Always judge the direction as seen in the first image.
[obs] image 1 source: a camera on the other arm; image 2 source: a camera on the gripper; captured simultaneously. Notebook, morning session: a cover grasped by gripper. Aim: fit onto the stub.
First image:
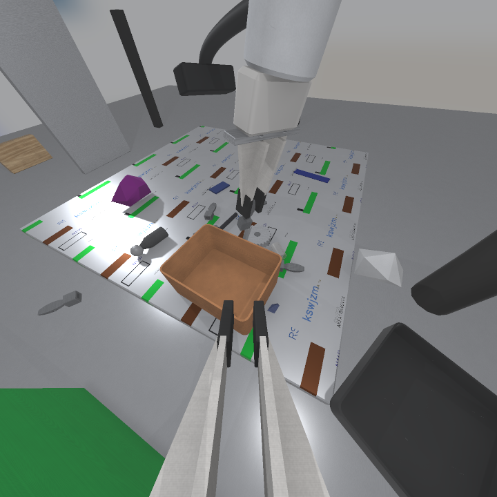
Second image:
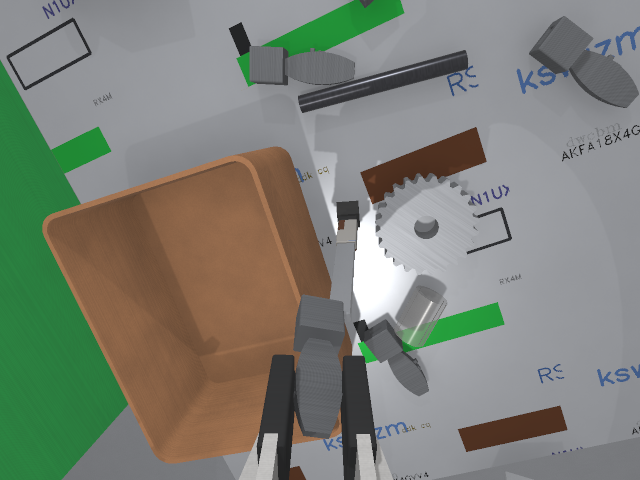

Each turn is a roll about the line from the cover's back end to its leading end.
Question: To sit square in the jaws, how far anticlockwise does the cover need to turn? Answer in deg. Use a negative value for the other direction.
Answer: 12
